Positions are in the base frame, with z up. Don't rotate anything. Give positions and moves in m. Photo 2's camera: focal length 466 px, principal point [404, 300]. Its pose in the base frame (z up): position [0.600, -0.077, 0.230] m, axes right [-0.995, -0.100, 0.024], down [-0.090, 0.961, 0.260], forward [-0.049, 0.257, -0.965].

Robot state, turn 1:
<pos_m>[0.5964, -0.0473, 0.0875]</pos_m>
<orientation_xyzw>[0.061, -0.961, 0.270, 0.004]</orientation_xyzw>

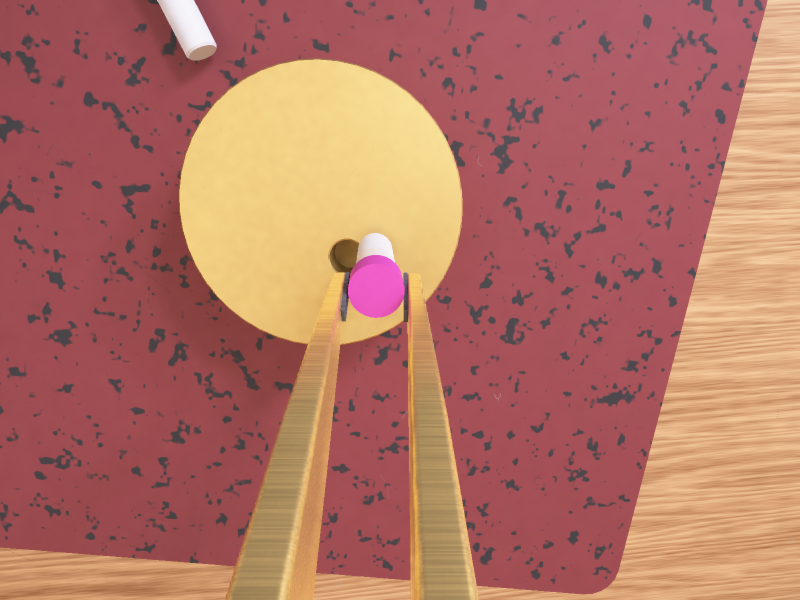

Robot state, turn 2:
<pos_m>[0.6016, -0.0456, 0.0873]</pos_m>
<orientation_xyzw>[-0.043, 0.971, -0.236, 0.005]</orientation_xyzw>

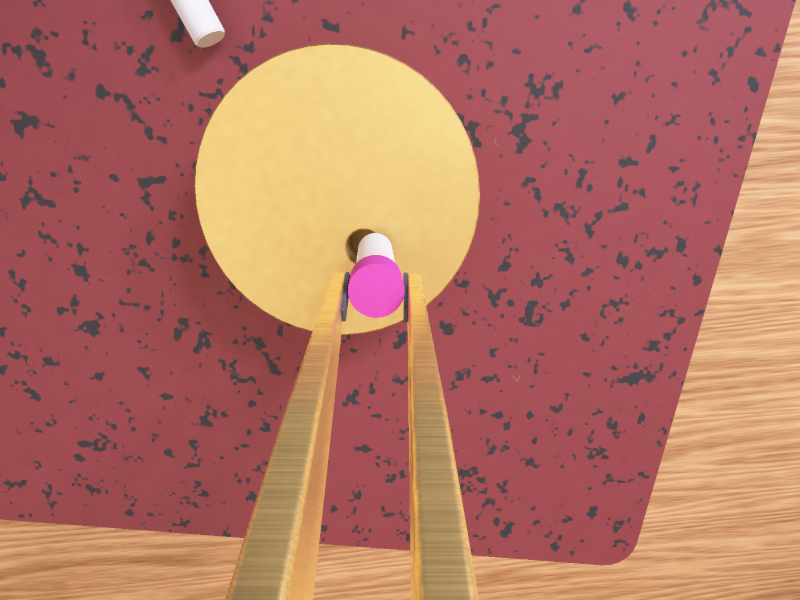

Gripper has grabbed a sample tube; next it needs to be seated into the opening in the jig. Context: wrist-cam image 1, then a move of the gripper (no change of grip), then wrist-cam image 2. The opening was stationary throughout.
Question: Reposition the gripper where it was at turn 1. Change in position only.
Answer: [-0.0052, -0.0017, 0.0002]
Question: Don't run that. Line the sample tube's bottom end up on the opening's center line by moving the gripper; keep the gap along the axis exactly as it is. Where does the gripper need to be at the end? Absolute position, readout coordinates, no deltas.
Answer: [0.6064, -0.0454, 0.0873]
